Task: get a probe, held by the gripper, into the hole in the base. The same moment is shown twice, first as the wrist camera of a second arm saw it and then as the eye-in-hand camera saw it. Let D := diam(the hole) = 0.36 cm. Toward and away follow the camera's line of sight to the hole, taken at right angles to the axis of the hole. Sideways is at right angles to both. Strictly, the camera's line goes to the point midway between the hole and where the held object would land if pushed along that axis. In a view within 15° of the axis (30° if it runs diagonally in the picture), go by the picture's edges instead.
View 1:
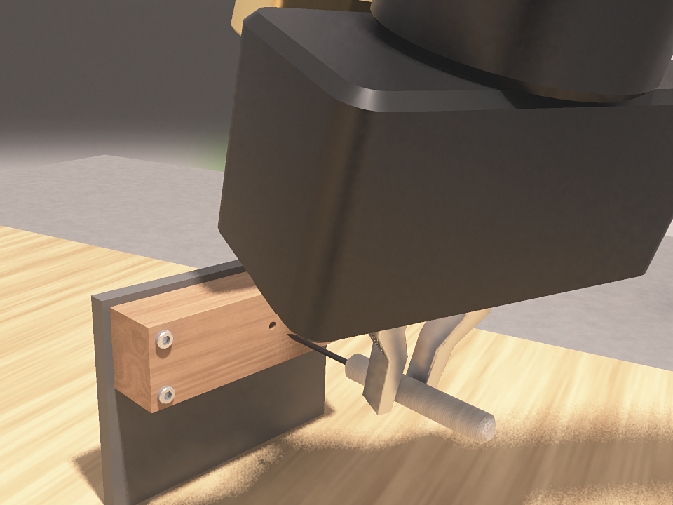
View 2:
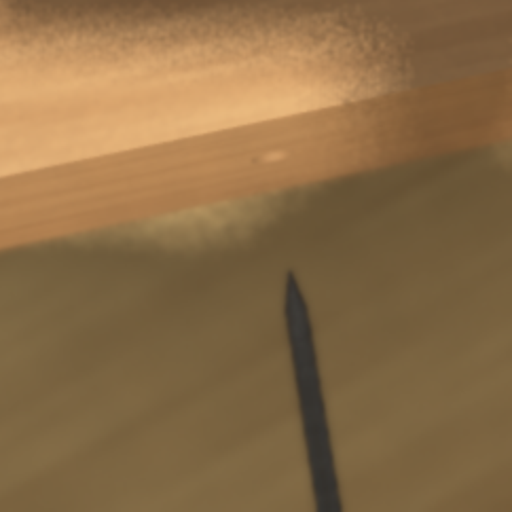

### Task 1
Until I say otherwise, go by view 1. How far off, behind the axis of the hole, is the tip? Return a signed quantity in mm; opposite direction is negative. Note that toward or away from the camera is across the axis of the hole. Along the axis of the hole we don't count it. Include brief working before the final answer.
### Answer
View 1: tip at (287, 334), hole at (272, 325)
View 2: tip at (289, 269), hole at (272, 156)
Let g be the gap along the axis, d the offset away from view 1's camera, and s the offset downward in view 1
s ≈ 0.5 mm
In view 1 it looks 6.6 mm out along the axis: 0.73 g + 0.69 d = 6.6
In view 2 it looks -0.4 mm across the axis (right is positive): 0.86 d - 0.51 s = -0.4
Solving: g = 9.2 mm, d = -0.2 mm
Final answer: -0.2

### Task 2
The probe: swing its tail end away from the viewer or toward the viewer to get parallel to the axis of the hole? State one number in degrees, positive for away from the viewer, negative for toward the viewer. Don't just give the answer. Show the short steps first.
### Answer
Tip at (287, 334)
50 mm back along its center line: (384, 380)
If it were straight, that would be at (387, 379)
The difference has a component of 2.3 px toward the viewer
At about 1.65 px/mm, that's 2.3 / 1.65 = 1.4 mm
Its tail end leans asin(1.4 / 50) = 2° that way, so its tip points away from the viewer
Final answer: 2

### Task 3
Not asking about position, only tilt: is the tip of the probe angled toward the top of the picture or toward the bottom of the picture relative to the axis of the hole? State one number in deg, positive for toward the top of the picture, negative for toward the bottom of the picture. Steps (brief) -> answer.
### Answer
Tip at (287, 334)
50 mm back along its center line: (384, 380)
If it were straight, that would be at (387, 379)
The difference has a component of 2.5 px toward the bottom of the picture
At about 2.99 px/mm, that's 2.5 / 2.99 = 0.8 mm
Its tail end leans asin(0.8 / 50) = 1° that way, so its tip points toward the top of the picture
Final answer: 1

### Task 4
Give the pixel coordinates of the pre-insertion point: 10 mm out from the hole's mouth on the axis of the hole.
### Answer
(289, 333)

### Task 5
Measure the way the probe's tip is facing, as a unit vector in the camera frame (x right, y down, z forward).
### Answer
[-0.70, -0.24, 0.68]

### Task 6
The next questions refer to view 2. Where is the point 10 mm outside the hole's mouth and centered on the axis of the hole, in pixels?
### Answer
(296, 276)

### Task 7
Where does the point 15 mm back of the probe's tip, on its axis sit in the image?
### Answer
(321, 466)

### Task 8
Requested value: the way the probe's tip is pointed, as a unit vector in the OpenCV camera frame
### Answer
[-0.17, -0.92, 0.35]

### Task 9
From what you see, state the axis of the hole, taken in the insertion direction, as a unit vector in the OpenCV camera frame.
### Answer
[-0.20, -0.92, 0.35]

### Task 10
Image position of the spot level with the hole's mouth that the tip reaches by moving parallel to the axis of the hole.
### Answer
(267, 158)

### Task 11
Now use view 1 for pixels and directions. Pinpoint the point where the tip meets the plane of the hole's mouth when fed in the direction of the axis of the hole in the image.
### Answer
(271, 326)

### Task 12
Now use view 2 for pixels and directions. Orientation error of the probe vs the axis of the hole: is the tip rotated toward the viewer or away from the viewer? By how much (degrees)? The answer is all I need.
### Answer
0 degrees

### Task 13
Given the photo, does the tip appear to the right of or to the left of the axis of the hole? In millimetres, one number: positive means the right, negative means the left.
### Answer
-0.4
